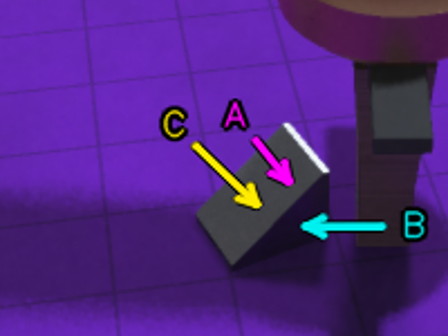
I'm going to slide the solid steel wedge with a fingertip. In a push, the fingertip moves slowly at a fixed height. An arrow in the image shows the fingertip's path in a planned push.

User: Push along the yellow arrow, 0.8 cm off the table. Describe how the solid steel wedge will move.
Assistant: It slides, and turns counterclockwise by about 30° (seen from above).
